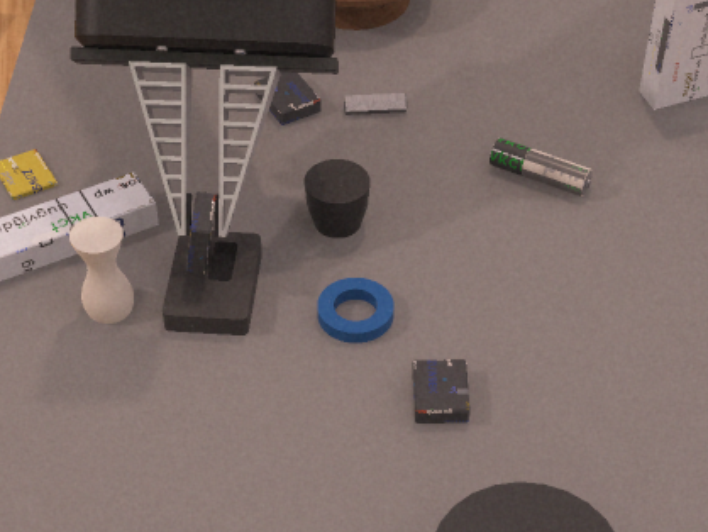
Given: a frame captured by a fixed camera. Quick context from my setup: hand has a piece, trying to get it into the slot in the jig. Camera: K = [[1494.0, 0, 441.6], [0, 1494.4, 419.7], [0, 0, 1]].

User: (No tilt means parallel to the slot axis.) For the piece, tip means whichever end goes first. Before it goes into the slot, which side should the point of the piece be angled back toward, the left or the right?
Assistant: It should be angled back toward the right.
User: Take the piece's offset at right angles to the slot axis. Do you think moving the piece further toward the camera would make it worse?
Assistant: No
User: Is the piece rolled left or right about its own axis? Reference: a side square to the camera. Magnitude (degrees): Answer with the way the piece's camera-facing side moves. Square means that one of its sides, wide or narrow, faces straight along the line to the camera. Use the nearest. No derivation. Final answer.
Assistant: 1° left
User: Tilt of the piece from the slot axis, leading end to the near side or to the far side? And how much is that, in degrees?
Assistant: 7° to the far side
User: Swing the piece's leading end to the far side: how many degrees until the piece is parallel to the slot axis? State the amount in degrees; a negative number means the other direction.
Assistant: -7
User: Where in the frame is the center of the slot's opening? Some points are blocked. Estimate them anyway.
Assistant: (222, 261)
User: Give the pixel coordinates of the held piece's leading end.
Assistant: (198, 254)
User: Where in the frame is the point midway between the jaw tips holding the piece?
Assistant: (202, 236)
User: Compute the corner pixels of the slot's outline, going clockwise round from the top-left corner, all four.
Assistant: (215, 241), (238, 242), (231, 281), (207, 280)
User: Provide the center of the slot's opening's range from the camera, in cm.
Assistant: 69.9 cm
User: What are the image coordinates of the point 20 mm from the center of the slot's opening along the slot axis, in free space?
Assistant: (219, 229)
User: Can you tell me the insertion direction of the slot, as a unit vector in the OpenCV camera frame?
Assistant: [-0.04, 0.63, 0.77]
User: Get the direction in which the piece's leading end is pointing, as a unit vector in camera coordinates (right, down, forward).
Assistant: [-0.21, 0.54, 0.81]
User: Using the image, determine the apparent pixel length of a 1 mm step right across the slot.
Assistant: 2.2
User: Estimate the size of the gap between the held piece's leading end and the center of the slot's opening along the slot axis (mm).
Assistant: 3.2
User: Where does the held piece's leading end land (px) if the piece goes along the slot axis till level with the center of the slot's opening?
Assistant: (198, 259)
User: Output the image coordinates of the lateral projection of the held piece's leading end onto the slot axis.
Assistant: (222, 256)
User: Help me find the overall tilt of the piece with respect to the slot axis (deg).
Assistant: 11
